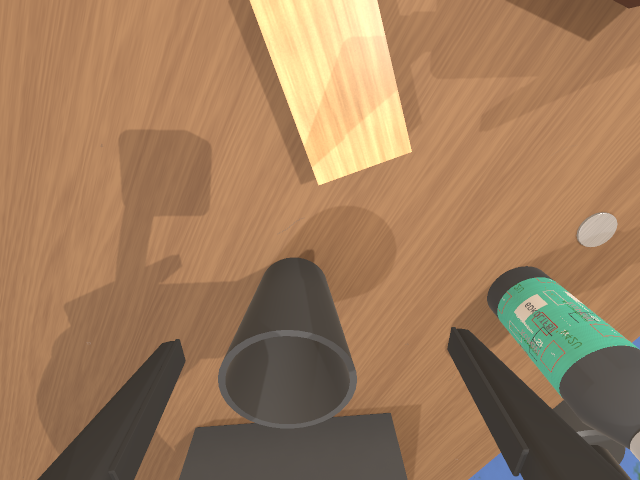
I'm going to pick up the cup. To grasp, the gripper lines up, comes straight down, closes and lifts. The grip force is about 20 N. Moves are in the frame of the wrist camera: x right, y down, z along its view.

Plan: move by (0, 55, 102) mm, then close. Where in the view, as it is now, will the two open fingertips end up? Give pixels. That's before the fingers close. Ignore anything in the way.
(254, 384) and (382, 378)

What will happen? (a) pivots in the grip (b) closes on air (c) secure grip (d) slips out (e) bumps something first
d

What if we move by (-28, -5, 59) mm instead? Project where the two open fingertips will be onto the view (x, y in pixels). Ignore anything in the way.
(176, 297) and (340, 290)

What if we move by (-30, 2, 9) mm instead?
(100, 347) and (344, 336)
